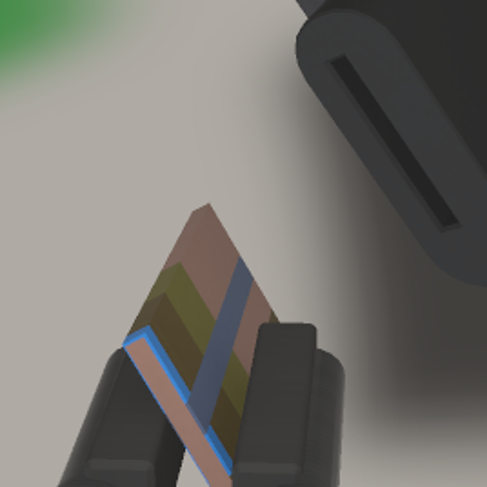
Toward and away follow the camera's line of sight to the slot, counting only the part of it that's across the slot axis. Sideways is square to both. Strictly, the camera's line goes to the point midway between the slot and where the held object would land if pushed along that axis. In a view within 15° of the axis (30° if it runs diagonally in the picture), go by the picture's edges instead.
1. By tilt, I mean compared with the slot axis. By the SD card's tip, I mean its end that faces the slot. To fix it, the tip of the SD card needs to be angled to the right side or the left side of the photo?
It needs to be angled to the right side.
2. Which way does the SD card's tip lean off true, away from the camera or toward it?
Away
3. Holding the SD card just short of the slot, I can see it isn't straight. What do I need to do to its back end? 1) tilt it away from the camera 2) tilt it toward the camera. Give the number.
1
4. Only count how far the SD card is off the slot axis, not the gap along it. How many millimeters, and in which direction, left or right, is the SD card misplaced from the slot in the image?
2 mm, left
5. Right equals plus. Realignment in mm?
2 mm
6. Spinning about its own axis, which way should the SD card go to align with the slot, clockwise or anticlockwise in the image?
It should go anticlockwise.
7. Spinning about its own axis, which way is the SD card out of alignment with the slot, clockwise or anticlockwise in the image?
It's out clockwise.
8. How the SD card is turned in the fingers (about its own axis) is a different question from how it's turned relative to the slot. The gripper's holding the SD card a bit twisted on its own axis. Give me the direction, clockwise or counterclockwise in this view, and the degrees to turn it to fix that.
Clockwise, 30°
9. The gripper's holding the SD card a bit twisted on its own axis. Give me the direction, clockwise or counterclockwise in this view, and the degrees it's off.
Counterclockwise, 30°
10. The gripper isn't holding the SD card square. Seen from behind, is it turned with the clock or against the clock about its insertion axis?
It's turned against the clock.
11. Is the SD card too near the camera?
No
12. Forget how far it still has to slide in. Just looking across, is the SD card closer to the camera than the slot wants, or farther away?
farther away
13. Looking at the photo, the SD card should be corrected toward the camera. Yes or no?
Yes
